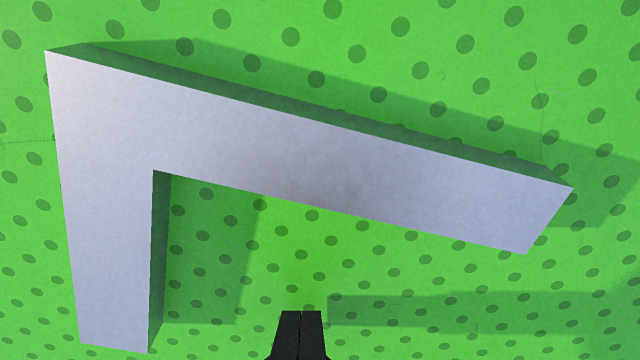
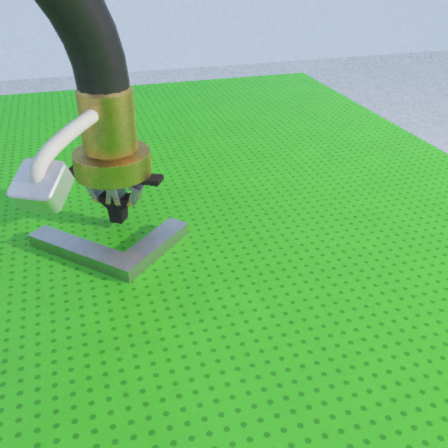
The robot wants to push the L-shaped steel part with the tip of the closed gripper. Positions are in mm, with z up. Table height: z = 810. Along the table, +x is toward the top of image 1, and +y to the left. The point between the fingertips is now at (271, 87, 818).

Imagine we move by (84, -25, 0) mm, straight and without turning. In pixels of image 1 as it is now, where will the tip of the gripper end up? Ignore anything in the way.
(390, 112)

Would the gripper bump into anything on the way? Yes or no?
Yes
